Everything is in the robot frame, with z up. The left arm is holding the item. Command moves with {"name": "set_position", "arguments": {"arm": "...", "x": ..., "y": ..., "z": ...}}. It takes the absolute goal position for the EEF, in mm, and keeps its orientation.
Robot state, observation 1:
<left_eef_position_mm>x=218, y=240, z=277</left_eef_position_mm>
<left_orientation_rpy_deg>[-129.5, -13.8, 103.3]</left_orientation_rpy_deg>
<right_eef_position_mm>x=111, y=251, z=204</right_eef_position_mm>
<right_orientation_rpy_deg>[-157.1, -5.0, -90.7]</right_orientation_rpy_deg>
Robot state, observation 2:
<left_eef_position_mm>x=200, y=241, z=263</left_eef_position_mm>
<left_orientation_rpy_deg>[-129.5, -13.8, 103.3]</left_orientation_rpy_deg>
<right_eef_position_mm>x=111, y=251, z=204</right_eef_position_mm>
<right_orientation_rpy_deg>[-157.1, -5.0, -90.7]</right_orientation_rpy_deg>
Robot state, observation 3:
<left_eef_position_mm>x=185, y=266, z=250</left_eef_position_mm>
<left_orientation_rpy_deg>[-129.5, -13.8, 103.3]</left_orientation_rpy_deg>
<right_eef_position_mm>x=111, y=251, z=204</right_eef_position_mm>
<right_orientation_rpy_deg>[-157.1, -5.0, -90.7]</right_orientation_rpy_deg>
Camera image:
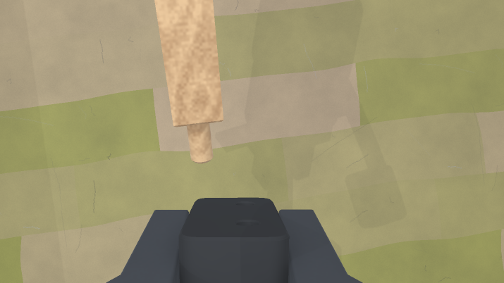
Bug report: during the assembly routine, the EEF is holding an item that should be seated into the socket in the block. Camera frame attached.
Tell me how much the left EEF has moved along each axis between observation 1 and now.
x=-33, y=26, z=-27

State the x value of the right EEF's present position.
111
